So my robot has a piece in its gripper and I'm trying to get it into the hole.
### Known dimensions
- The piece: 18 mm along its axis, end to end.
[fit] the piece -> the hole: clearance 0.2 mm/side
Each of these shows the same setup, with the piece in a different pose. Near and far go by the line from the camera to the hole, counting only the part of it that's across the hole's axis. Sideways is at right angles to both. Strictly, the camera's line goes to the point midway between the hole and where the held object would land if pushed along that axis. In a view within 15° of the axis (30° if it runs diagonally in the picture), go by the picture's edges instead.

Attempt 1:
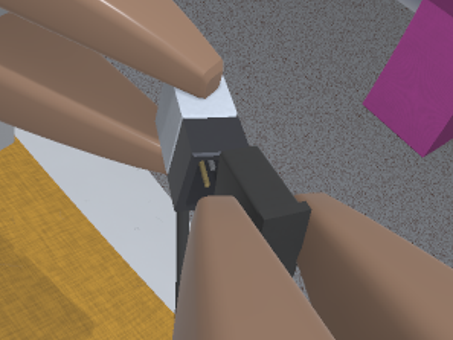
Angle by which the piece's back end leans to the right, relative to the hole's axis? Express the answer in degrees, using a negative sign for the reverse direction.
9.3
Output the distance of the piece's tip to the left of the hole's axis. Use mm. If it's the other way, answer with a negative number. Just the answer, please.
-3.9
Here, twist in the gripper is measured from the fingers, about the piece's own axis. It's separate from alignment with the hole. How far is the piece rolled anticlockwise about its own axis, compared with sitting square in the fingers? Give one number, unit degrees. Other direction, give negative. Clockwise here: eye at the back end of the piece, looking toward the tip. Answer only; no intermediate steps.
7.7
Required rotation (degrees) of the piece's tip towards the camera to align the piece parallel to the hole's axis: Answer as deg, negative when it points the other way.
10.3
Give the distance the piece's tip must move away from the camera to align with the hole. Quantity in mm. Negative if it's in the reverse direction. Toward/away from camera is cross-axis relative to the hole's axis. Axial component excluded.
2.0
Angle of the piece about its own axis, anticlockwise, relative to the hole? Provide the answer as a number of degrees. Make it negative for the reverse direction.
3.7
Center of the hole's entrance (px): [212, 183]

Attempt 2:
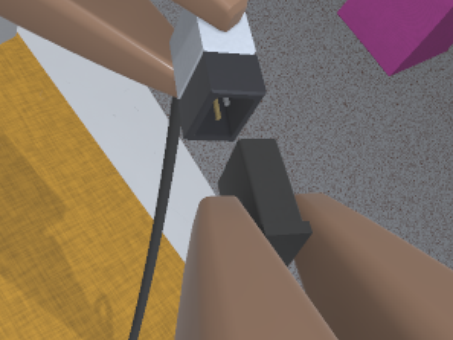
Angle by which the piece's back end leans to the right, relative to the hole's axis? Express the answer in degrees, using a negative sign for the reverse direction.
4.1
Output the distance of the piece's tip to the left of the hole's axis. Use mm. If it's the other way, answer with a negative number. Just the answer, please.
-2.3
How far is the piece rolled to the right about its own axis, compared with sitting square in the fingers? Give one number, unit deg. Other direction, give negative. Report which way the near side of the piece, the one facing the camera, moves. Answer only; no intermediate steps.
0.0
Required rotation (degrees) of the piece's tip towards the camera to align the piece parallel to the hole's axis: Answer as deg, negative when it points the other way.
8.2
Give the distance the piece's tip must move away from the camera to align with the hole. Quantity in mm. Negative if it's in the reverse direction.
0.7
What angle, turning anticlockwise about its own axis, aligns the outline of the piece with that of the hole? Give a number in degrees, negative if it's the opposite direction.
-2.1
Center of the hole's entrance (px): [224, 118]

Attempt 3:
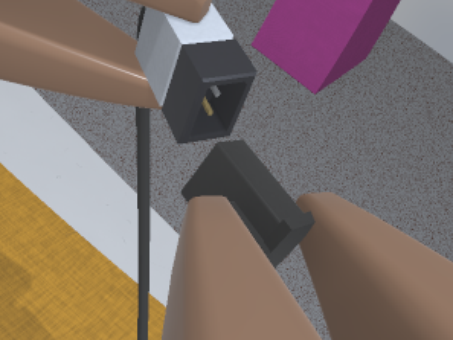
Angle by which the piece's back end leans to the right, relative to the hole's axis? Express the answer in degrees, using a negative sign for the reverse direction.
9.8
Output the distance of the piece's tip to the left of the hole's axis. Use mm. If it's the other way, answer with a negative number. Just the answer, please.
4.8
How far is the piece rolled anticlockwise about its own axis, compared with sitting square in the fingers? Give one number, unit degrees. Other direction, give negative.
-18.6
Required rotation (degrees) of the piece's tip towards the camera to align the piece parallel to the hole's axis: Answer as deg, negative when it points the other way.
-6.0
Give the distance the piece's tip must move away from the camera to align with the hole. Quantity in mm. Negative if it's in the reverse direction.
-3.3
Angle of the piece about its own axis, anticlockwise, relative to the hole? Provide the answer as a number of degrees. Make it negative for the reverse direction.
-18.7
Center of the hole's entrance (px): [217, 111]

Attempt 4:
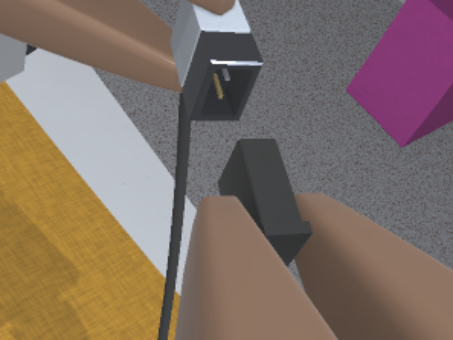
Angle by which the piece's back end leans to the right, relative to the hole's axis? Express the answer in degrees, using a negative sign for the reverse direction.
0.0
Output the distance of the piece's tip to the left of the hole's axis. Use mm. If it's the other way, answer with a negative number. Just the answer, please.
0.0
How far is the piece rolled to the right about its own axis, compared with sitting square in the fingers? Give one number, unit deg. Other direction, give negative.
0.0
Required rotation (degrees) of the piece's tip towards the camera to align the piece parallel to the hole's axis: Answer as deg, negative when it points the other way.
0.0
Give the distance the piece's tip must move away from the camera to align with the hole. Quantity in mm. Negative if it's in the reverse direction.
0.0
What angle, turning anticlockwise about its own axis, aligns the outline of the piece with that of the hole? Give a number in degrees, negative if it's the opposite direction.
0.0
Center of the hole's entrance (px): [226, 94]

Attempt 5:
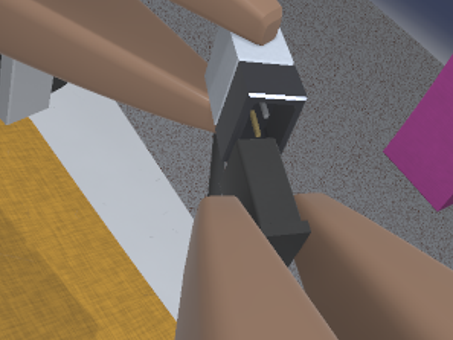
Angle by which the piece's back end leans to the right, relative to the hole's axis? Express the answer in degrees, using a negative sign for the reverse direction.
2.5
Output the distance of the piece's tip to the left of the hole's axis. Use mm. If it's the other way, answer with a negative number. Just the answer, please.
3.8
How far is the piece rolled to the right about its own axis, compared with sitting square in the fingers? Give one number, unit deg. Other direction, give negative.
-3.3
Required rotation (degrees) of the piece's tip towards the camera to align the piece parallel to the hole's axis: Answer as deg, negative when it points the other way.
-6.1
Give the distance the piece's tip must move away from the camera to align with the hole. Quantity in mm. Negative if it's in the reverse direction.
-3.8
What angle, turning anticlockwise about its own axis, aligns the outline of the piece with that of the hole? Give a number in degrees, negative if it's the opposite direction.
-3.3
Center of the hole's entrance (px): [264, 132]

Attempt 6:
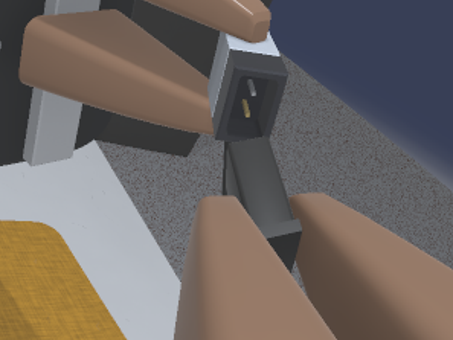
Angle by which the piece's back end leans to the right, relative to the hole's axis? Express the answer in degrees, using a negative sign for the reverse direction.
2.7
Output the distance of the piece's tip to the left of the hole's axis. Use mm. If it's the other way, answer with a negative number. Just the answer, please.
3.0
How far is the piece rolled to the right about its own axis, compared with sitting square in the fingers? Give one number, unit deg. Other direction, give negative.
-16.7
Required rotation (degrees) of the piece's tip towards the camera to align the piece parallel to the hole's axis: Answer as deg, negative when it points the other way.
-21.7
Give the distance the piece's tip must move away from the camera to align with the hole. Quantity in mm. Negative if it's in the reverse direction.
-2.5
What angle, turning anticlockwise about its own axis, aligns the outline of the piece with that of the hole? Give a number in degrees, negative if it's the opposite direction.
-16.7
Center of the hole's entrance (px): [251, 108]

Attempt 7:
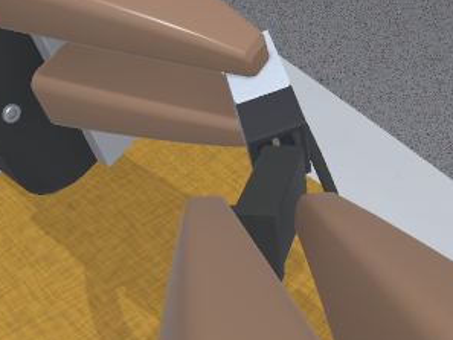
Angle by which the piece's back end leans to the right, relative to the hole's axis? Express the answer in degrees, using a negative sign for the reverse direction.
-23.9
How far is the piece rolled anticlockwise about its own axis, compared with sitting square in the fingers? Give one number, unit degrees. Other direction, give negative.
25.6
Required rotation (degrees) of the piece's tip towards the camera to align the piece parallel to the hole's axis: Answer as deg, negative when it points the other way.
24.6
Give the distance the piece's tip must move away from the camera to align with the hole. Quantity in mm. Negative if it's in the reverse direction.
0.1
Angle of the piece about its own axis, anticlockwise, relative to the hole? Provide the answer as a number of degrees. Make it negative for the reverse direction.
0.0
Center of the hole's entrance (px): [281, 158]

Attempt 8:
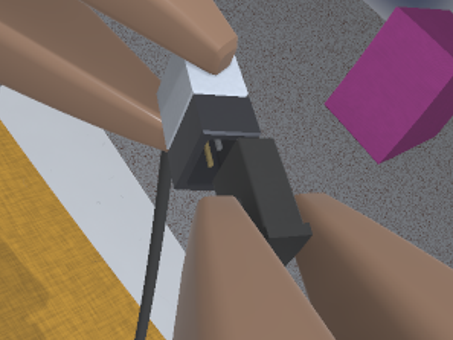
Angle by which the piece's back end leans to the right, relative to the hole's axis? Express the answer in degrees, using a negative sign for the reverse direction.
1.4
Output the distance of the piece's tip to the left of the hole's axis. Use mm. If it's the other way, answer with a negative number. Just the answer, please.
-4.1
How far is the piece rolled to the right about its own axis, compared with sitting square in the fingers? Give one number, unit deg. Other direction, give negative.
3.3
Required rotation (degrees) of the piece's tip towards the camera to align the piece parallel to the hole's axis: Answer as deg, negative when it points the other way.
-3.0
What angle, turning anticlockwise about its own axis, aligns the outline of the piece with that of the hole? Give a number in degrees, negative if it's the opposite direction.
0.4
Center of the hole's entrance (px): [216, 164]
